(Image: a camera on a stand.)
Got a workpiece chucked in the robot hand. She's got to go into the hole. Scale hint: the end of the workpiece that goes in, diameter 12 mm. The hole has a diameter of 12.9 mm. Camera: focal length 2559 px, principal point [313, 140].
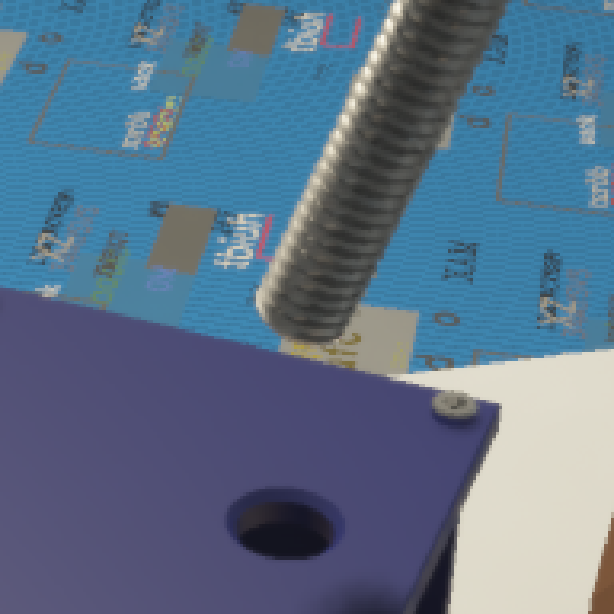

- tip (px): [299, 315]
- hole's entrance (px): [285, 523]
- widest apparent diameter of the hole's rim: 100 px
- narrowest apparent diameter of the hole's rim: 60 px
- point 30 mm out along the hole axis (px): [301, 323]
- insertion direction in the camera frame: [-0.07, 0.88, 0.47]
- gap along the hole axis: 32 mm

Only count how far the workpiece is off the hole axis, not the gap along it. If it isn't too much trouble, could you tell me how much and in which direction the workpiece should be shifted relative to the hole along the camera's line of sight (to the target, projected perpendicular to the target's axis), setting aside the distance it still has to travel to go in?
2 mm away from the camera

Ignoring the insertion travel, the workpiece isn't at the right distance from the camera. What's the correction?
Move it farther from the camera.

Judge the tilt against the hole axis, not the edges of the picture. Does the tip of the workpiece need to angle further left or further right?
Further right

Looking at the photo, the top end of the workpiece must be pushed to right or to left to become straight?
left

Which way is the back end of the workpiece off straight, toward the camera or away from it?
Toward the camera, by 7°.

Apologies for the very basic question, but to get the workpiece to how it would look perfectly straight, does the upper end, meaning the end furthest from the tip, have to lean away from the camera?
Yes
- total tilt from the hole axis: 18°
